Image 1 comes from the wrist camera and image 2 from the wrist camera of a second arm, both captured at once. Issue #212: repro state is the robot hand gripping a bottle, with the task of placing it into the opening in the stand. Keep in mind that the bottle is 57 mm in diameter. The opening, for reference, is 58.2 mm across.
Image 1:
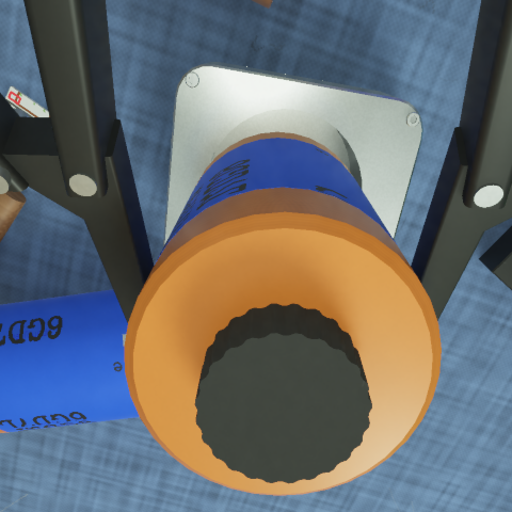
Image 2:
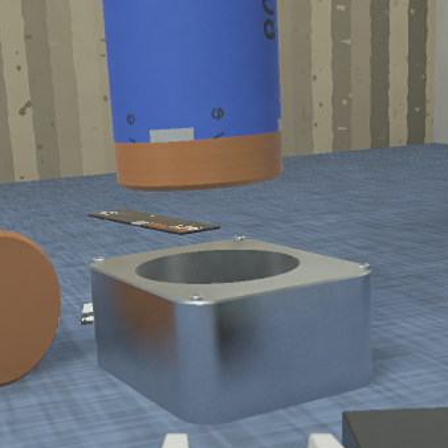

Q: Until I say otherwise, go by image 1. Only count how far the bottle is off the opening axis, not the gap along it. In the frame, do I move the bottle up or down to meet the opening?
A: up
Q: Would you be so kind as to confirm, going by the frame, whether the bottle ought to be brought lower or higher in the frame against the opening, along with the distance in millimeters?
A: Higher, 3 mm
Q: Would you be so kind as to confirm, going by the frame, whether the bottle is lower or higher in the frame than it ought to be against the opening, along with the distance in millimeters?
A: Lower, 3 mm
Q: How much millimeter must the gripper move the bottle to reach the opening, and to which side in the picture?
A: 3 mm to the right
